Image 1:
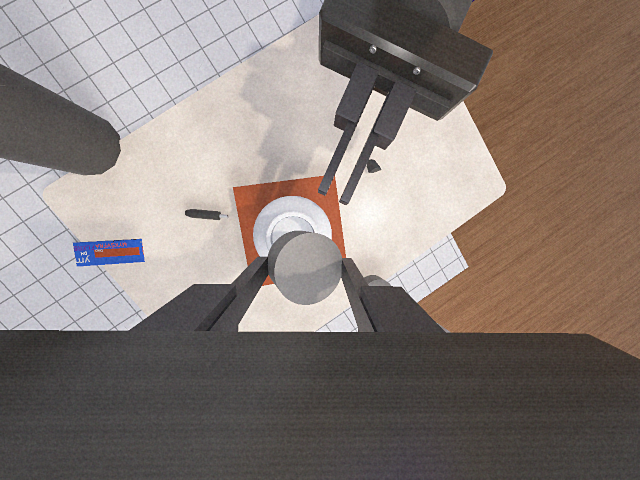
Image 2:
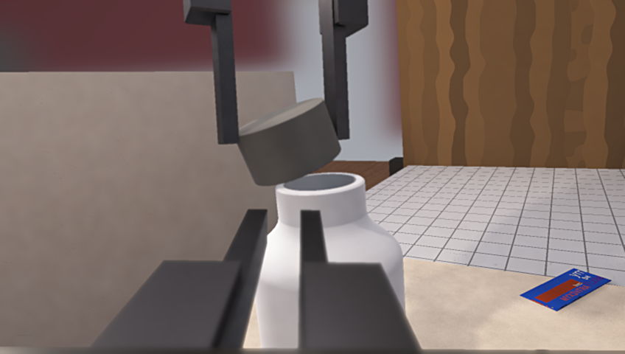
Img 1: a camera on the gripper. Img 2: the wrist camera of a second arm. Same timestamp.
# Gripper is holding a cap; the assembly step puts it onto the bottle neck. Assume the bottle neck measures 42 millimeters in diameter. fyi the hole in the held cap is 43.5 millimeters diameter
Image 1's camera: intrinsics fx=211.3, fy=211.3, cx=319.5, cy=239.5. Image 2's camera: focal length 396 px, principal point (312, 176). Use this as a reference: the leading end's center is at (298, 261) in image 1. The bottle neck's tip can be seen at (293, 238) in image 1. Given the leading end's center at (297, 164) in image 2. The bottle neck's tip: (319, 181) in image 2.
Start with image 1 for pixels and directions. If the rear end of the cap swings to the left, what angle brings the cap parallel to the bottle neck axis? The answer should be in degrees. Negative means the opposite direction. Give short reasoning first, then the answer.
Leading end at (298, 261)
20 mm back along its center line: (307, 267)
If it were straight, that would be at (298, 267)
The difference has a component of 8.9 px to the right
At about 1.53 px/mm, that's 8.9 / 1.53 = 5.8 mm
Its rear end leans asin(5.8 / 20) = 17° that way, so its leading end points to the left
Answer: 17
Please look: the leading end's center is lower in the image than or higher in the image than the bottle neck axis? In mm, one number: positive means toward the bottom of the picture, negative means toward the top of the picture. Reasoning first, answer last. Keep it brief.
Leading end at (298, 261), bottle neck at (293, 238)
Gap along the axis ≈ 6.9 mm
Pushed straight on, it lands at (297, 259)
Its miss has a component of 21.2 px toward the bottom of the picture
Scale that way ≈ 1.29 px/mm
Offset = 21.2 / 1.29 = 16.4 mm
Answer: 16.4
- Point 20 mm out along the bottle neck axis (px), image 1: (293, 241)
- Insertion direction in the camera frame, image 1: [-0.13, -0.09, 0.99]
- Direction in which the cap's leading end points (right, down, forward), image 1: [-0.41, -0.10, 0.91]
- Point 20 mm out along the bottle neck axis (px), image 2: (315, 139)
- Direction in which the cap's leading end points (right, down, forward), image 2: [0.35, 0.88, 0.30]
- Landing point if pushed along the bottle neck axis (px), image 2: (298, 177)
